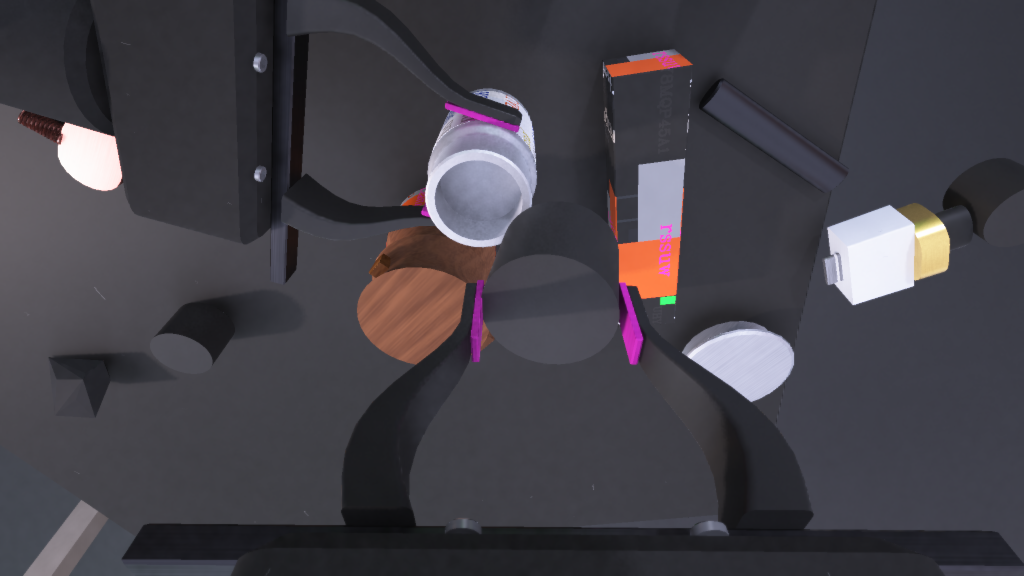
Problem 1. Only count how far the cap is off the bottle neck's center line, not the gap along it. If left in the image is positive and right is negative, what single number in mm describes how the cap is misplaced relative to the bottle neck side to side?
-24.8 mm
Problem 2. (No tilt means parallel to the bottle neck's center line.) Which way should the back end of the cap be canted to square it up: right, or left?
It should be canted right.
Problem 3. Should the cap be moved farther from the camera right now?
No
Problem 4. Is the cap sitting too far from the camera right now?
Yes
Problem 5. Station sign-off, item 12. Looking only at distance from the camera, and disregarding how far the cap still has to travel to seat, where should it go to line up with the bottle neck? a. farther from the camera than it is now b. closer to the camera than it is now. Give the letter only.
b
